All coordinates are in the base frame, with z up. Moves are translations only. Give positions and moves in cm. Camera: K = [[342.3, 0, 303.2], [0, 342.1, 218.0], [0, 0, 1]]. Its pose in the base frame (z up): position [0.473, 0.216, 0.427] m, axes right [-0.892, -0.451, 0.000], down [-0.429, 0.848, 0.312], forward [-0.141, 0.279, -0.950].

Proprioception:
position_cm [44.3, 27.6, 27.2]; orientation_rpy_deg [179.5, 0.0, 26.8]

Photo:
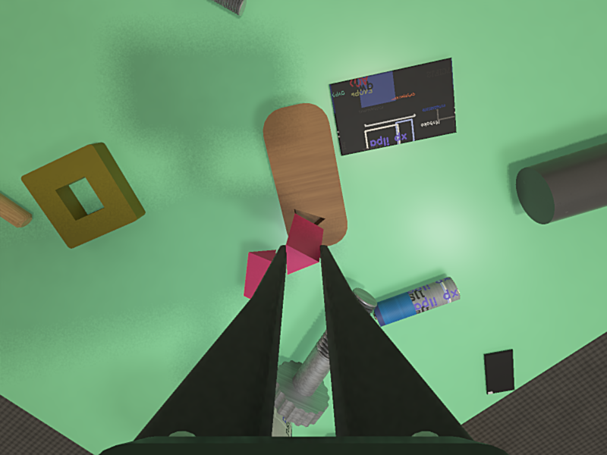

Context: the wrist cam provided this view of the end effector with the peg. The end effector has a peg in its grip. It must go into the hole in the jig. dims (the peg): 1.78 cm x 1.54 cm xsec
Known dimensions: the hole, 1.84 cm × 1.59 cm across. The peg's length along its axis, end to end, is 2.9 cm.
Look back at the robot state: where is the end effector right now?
[44.3, 27.6, 27.2]
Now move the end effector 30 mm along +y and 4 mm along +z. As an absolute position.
[44.3, 30.6, 27.6]
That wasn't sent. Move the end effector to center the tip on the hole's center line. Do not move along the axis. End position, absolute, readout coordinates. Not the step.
[44.2, 27.4, 27.2]
